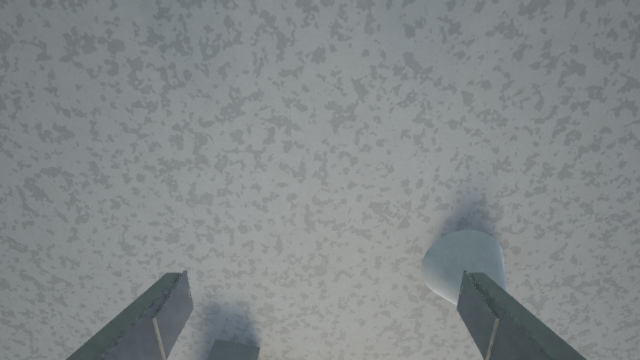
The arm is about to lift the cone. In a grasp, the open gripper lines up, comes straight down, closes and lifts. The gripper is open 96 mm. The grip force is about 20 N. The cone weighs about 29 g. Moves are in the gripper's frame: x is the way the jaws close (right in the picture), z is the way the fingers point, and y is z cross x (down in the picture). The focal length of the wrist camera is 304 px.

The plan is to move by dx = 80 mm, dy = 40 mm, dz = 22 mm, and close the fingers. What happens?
The fingers miss it, and close on air.

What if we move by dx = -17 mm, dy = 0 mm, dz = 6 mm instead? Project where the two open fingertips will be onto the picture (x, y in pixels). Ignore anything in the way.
(153, 278) and (407, 278)

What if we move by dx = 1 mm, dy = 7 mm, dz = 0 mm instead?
(197, 304) and (460, 305)
